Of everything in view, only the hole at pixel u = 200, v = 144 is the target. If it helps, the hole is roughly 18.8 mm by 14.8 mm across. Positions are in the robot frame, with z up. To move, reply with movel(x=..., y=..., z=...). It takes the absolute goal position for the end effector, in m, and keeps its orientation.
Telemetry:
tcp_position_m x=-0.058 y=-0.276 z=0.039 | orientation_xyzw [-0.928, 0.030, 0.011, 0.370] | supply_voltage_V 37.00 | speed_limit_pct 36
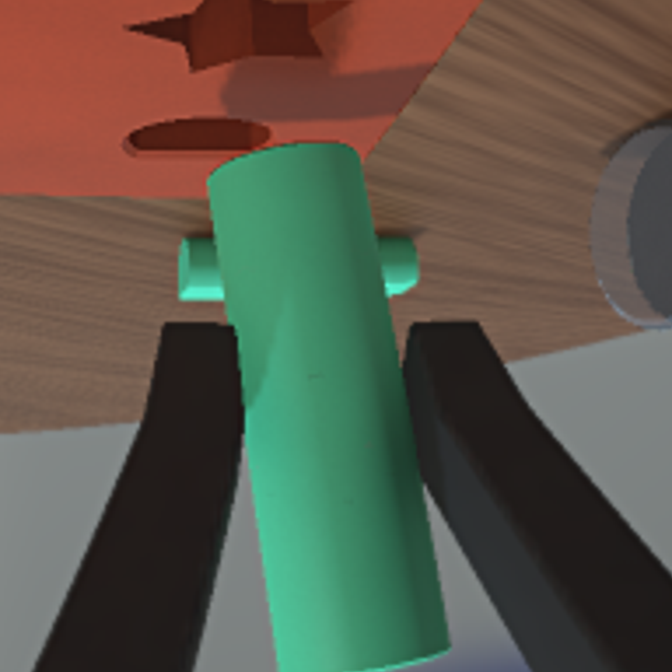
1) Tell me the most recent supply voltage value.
37.00 V
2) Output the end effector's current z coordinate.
0.039
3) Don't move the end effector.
movel(x=-0.058, y=-0.276, z=0.039)
